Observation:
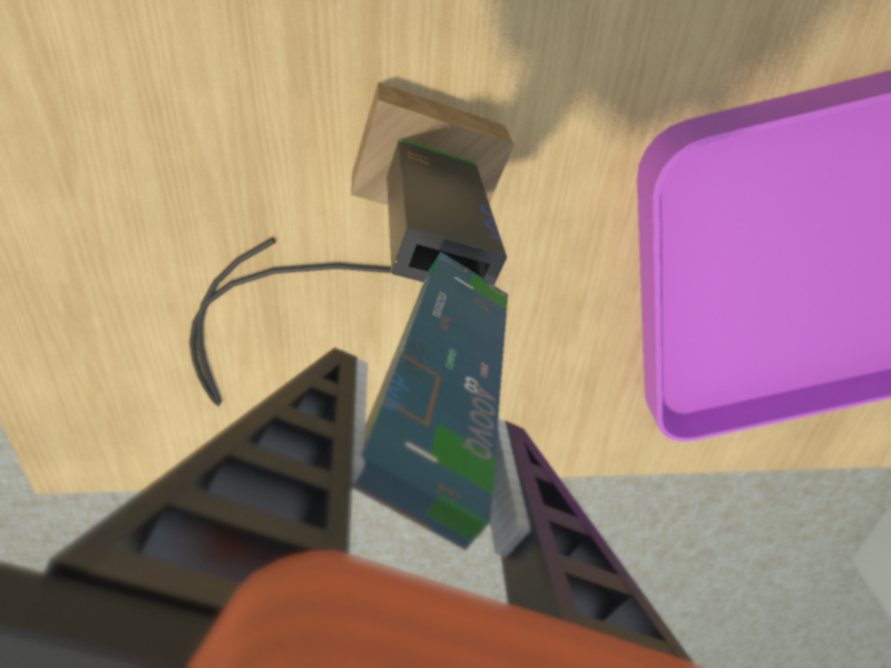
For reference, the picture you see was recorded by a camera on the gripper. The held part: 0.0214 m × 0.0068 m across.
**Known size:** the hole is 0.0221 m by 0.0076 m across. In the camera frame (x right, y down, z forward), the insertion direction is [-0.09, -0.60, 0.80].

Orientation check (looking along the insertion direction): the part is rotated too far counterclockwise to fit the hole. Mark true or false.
False
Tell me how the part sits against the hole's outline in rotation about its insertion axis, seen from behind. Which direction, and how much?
Clockwise, 11 degrees
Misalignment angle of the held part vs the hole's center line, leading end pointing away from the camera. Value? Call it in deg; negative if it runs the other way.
13
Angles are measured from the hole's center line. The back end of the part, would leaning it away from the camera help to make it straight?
Yes
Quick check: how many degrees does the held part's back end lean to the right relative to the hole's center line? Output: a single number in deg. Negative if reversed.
-10
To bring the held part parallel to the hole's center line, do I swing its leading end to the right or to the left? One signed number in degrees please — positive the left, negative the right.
10
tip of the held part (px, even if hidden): [468, 282]
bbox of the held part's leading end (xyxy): [430, 253, 505, 310]
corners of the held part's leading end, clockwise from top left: [441, 253], [505, 293], [493, 310], [430, 271]
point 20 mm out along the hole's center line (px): [457, 305]
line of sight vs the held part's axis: 22°
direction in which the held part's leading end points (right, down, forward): [0.12, -0.43, 0.90]
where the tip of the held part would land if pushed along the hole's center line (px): [463, 262]
